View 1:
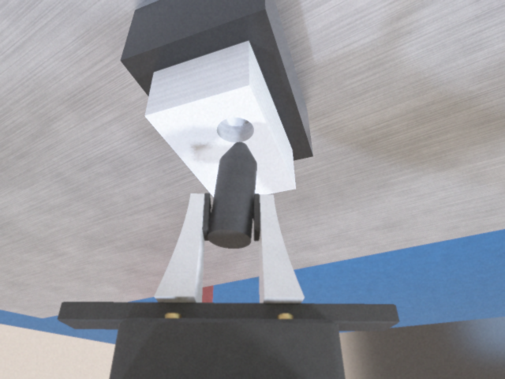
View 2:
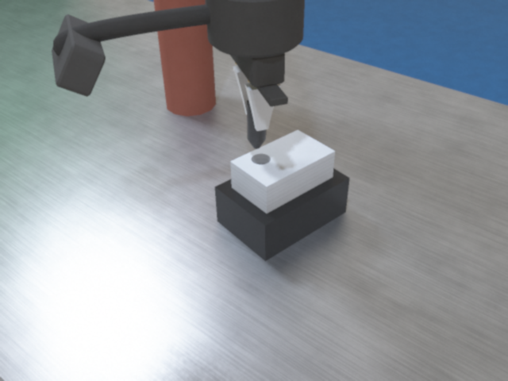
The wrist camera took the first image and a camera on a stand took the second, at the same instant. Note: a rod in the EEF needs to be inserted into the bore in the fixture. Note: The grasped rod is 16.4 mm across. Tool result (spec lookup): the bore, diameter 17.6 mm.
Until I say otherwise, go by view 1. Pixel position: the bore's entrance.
(235, 130)

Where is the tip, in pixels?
(240, 146)

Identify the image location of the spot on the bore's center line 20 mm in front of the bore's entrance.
(234, 164)

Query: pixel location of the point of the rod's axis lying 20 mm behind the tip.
(235, 183)

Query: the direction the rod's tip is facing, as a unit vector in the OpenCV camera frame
[0.09, -0.84, 0.54]

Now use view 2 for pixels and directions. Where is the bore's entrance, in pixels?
(260, 159)

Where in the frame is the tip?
(256, 146)

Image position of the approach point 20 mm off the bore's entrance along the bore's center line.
(260, 140)

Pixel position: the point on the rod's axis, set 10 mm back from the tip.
(256, 137)

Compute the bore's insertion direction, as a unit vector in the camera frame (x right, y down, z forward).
[0.01, 0.79, 0.61]

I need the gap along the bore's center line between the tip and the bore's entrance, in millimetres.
12.3

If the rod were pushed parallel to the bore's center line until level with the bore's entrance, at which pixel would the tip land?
(256, 158)

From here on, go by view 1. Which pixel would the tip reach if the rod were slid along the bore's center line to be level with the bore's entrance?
(240, 125)

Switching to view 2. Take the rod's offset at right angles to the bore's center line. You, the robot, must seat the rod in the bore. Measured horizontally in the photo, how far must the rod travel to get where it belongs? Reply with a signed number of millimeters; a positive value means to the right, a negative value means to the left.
+3.7 mm

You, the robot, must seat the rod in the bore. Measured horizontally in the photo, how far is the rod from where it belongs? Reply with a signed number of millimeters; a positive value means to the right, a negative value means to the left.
-3.7 mm

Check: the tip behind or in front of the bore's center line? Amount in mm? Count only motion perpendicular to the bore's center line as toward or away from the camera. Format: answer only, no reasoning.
1.3 mm behind

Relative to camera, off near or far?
Far

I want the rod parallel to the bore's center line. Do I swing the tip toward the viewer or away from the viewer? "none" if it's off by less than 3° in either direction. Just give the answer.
Toward

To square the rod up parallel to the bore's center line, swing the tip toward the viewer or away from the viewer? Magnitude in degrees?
5° toward
